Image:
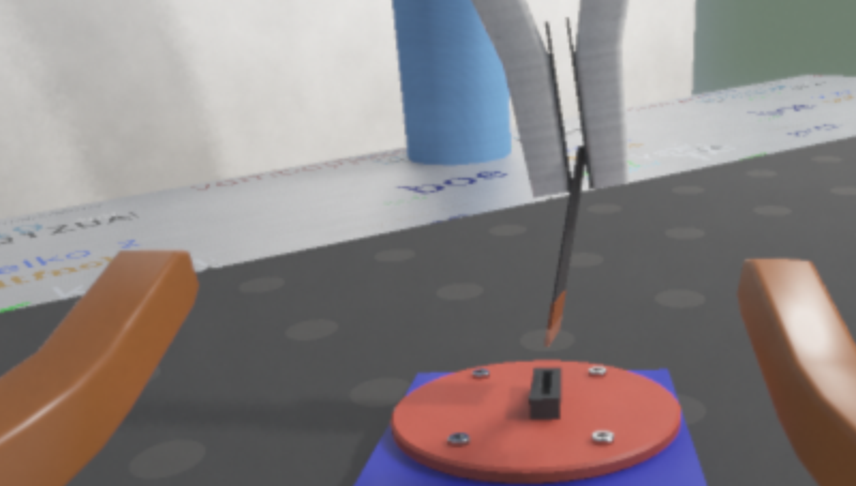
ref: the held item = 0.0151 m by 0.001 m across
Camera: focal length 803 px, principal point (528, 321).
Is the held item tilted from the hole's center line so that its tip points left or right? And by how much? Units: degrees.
Left, 10 degrees
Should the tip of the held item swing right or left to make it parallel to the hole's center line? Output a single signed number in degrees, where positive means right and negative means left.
10
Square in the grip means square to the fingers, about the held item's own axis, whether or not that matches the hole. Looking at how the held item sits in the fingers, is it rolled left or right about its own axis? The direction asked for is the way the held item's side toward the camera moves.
Left
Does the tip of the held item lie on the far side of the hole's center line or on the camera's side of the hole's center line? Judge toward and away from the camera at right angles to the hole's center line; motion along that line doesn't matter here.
Far side
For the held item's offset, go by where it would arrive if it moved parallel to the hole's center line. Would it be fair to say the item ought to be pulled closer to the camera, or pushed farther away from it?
pulled
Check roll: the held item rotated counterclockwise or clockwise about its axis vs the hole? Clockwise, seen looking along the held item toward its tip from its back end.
Clockwise
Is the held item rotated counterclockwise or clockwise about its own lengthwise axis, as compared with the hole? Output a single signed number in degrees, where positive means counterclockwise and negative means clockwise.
-9
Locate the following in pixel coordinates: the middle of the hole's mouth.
(545, 382)
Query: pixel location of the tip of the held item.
(552, 337)
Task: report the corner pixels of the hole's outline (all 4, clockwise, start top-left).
(542, 370), (551, 370), (549, 394), (539, 395)
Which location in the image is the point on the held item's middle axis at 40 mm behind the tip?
(580, 163)
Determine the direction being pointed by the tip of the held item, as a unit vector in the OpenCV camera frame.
[-0.15, 0.95, 0.27]
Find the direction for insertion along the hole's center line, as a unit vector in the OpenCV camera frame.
[0.03, 0.96, 0.27]
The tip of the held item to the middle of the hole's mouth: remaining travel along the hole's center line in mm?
9.2 mm
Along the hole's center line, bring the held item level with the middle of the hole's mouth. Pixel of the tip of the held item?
(553, 375)
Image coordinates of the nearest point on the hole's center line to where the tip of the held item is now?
(544, 343)
